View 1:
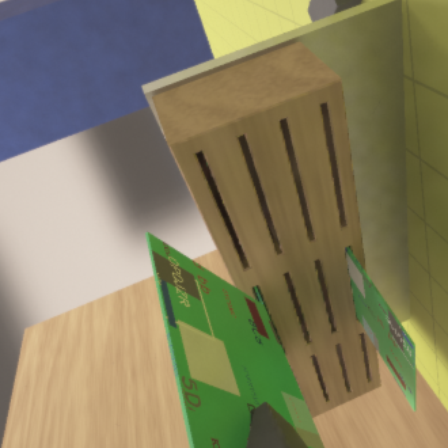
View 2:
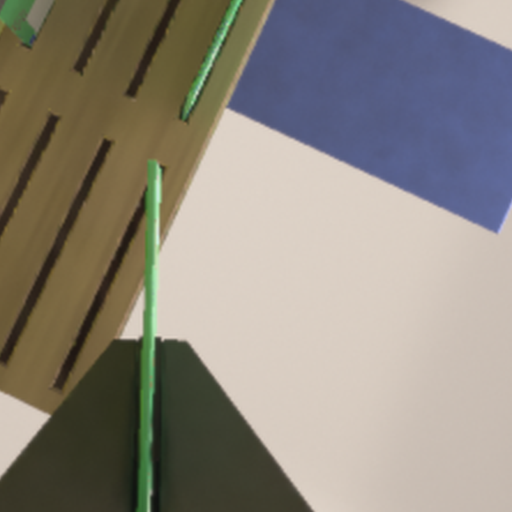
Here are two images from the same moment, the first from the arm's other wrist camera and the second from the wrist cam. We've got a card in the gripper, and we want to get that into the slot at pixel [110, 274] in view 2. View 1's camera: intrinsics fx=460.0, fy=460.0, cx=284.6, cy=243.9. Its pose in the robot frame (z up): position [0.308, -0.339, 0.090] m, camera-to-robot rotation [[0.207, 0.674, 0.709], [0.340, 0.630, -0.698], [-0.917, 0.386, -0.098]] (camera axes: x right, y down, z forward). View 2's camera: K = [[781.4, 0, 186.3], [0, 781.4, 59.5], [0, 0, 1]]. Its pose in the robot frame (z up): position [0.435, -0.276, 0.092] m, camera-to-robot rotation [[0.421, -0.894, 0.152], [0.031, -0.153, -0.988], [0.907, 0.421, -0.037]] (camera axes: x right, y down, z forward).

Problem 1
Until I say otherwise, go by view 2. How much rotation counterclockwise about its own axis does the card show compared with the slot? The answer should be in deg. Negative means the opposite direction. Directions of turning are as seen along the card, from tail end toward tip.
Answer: 24

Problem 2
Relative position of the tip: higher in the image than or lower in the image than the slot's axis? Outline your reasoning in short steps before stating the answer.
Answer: Tip at (154, 303), slot at (110, 274)
Gap along the axis ≈ 20.8 mm
Pushed straight in, it lands at (155, 289)
Its miss has a component of 15.0 px down in the image
Scale that way ≈ 4.47 px/mm
Offset = 15.0 / 4.47 = 3.4 mm
So: Lower

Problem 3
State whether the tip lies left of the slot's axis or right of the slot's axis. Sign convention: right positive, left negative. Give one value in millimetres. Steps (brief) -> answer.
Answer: Tip at (154, 303), slot at (110, 274)
Gap along the axis ≈ 20.8 mm
Pushed straight in, it lands at (155, 289)
Its miss has a component of 45.3 px right
Scale that way ≈ 4.34 px/mm
Offset = 45.3 / 4.34 = 10.4 mm
So: 10.4
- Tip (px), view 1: (211, 273)
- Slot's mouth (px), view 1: (226, 218)
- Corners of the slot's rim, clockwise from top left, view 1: (195, 154), (202, 151), (250, 267), (244, 270)
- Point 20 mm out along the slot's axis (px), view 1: (242, 255)
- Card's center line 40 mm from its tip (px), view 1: (247, 379)
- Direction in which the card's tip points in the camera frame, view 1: [-0.34, -0.63, 0.70]
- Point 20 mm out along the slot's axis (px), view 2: (104, 285)
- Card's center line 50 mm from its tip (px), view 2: (150, 358)
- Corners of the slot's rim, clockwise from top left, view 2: (156, 163), (165, 167), (61, 391), (52, 386)
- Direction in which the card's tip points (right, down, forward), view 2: [-0.03, 0.15, 0.99]
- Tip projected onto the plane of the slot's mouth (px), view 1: (198, 232)
